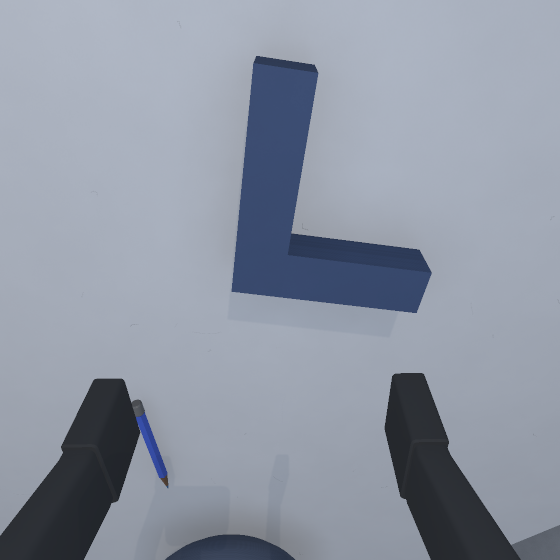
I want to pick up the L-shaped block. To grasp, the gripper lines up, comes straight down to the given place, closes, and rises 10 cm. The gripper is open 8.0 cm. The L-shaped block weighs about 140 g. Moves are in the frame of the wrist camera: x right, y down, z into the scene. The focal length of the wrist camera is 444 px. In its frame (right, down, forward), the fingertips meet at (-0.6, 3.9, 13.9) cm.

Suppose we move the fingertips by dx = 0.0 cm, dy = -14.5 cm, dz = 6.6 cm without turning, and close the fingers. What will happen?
It's held firmly, and lifts cleanly.
